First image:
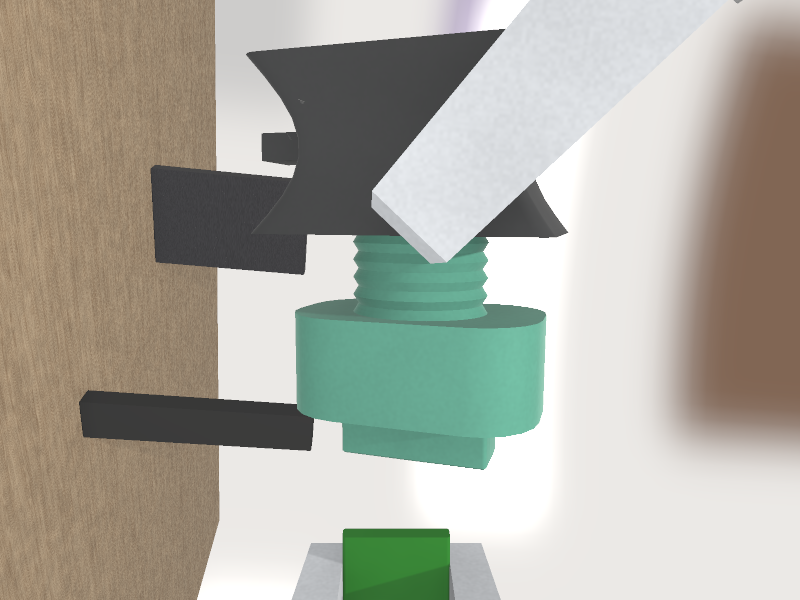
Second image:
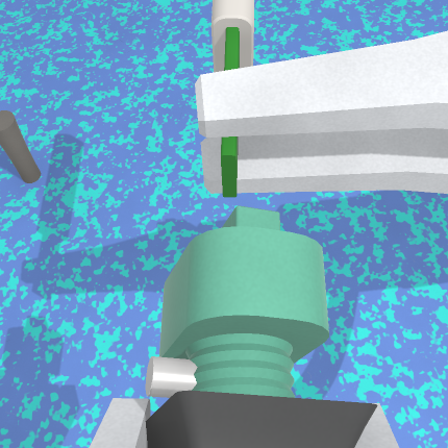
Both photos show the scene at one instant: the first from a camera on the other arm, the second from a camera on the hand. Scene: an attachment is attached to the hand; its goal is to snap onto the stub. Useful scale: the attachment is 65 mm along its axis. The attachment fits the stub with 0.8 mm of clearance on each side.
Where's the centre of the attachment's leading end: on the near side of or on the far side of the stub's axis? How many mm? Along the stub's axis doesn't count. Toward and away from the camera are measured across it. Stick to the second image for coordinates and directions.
4.0 mm to the near side
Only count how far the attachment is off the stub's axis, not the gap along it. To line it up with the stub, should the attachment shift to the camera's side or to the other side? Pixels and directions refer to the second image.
the other side
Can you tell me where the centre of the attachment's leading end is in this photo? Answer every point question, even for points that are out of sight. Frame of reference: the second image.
[239, 234]
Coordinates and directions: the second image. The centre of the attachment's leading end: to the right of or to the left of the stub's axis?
Right
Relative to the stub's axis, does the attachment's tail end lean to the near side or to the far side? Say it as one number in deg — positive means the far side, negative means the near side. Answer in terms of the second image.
-0.2
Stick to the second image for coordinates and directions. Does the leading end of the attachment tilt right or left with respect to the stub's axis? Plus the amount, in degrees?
1.0 degrees left
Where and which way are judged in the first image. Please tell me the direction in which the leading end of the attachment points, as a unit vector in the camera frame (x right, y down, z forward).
[0.00, 0.99, 0.13]
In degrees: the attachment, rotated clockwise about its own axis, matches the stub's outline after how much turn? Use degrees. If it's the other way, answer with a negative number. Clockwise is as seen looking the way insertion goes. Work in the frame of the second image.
-18.4
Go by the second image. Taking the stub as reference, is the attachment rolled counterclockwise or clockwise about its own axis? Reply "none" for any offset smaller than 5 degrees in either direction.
Clockwise
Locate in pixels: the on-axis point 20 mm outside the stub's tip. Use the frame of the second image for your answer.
[226, 256]
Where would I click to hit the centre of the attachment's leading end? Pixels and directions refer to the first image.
[418, 451]
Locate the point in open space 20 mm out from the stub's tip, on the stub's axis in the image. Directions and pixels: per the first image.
[396, 427]
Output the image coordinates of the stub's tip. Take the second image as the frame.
[229, 177]
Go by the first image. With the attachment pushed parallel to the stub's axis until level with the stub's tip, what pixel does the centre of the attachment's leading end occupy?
[418, 540]
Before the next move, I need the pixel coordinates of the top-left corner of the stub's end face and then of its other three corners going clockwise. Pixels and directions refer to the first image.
[343, 528], [448, 528], [450, 537], [341, 537]
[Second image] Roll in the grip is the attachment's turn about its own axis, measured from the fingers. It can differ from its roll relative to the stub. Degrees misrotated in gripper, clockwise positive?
+18.4°
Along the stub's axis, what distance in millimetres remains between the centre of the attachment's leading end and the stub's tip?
16.5 mm
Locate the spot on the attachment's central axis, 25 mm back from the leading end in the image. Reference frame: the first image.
[419, 311]
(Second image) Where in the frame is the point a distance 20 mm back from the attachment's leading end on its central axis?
[239, 325]
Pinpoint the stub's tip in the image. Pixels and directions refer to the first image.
[396, 532]
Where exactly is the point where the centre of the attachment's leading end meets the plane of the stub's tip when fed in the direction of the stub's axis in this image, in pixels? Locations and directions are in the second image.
[240, 169]
